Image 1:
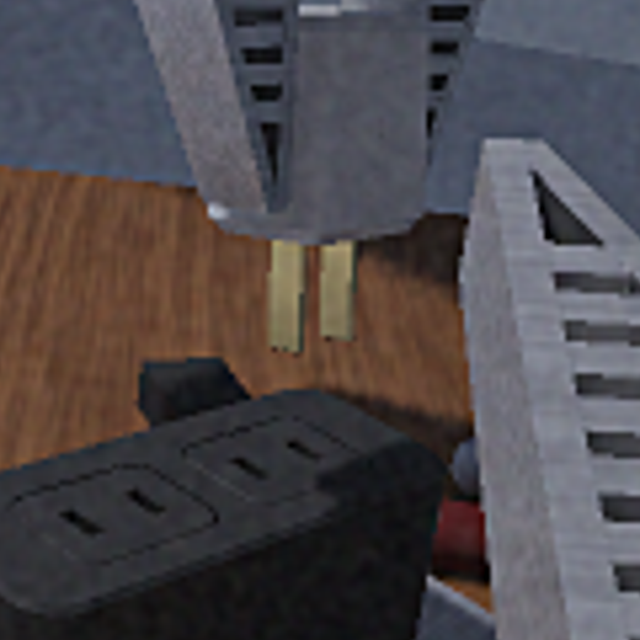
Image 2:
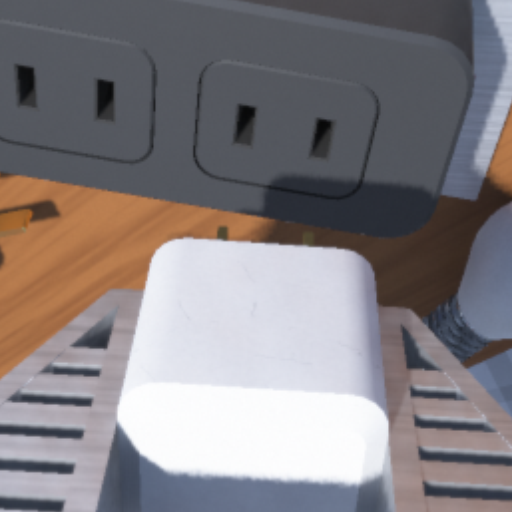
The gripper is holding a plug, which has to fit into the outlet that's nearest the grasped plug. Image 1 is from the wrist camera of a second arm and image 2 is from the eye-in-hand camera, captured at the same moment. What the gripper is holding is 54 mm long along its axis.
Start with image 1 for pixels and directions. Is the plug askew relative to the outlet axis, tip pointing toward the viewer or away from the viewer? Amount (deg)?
toward, 10°

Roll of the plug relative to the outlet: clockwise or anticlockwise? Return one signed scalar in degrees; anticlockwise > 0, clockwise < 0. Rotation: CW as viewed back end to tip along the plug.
4

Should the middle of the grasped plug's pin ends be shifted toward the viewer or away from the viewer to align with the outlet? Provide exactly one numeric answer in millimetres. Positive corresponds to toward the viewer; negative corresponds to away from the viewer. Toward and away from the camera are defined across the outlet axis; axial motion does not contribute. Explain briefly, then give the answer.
Image 1: tip at [312, 345], outlet at [278, 458]
Image 2: tip at [264, 246], outlet at [283, 133]
Let g be the gap along the axis, d the offset away from image 1's camera, and s the offset to the right in image 1
s ≈ 2.9 mm
In image 1 it looks 19.1 mm out along the axis: 0.89 g + 0.46 d = 19.1
In image 2 it looks 16.7 mm out along the axis: 0.59 g - 0.55 d + 0.59 s = 16.7
Solving: g = 22.9 mm, d = -2.7 mm
=> -2.7

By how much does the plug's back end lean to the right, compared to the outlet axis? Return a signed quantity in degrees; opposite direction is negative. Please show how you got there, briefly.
Tip at [312, 345]
50 mm back along its center line: [320, 35]
If it were straight, that would be at [355, 46]
The difference has a component of 36.6 px to the left
At about 6.45 px/mm, that's 36.6 / 6.45 = 5.7 mm
Its back end leans asin(5.7 / 50) = 7° that way, so its tip points to the right
=> -7
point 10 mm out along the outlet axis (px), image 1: [285, 405]
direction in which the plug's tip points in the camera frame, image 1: [-0.02, 0.98, 0.21]
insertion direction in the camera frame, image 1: [-0.12, 0.92, 0.38]
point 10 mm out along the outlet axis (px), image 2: [277, 172]
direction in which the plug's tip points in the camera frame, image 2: [0.01, -0.64, 0.77]
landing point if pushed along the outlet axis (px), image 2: [280, 153]
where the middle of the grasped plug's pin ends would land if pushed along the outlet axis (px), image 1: [294, 468]
